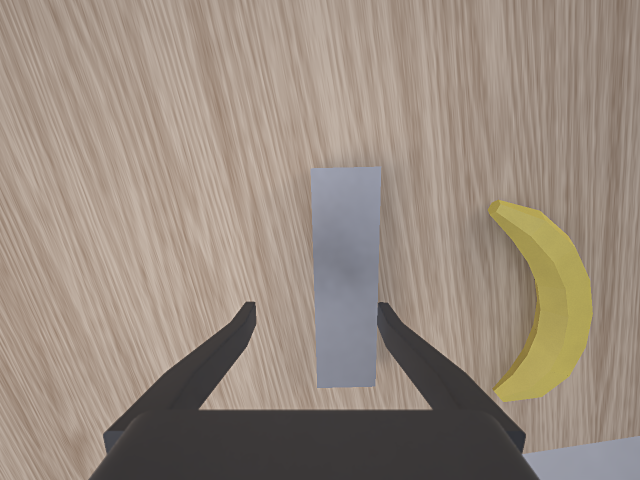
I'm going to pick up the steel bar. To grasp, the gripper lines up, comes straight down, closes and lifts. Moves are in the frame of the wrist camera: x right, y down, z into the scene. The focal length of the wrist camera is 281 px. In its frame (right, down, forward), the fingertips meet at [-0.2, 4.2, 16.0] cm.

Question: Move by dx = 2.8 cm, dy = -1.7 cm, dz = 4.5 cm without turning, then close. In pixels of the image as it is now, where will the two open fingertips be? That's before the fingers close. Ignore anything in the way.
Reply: [308, 274] and [402, 274]

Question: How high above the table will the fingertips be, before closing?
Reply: 0.9 cm

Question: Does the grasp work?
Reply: Yes

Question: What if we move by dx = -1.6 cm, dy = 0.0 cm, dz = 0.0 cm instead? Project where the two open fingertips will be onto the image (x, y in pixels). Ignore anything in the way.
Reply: [228, 313] and [349, 313]

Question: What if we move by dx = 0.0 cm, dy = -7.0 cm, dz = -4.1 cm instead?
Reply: [234, 173] and [396, 175]

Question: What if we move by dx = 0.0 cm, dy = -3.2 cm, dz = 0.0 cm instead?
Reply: [256, 257] and [377, 258]

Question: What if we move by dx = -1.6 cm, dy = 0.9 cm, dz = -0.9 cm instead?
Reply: [221, 335] and [350, 335]

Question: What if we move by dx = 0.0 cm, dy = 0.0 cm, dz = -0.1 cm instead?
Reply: [255, 313] and [377, 314]

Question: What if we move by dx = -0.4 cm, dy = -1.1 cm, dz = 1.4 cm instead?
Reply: [254, 289] and [366, 290]

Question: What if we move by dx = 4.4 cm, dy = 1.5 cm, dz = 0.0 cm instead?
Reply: [333, 340] and [454, 341]
